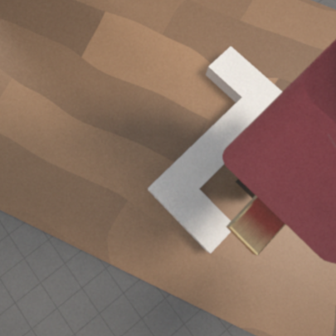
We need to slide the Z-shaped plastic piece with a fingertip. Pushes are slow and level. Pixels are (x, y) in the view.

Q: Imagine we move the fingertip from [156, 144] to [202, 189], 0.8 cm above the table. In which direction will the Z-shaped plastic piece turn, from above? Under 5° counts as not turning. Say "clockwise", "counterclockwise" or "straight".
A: counterclockwise
